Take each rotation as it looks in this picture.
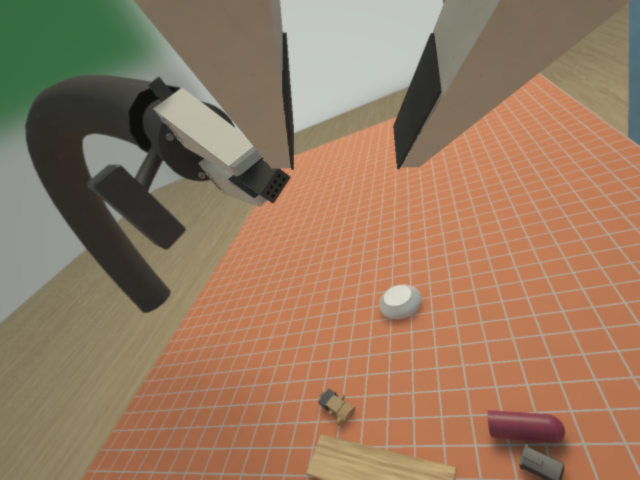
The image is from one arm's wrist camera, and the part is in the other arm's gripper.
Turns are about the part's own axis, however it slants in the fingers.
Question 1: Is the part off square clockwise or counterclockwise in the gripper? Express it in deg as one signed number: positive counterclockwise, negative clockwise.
18
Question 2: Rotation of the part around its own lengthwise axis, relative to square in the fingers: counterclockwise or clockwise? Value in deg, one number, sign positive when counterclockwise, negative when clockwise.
18
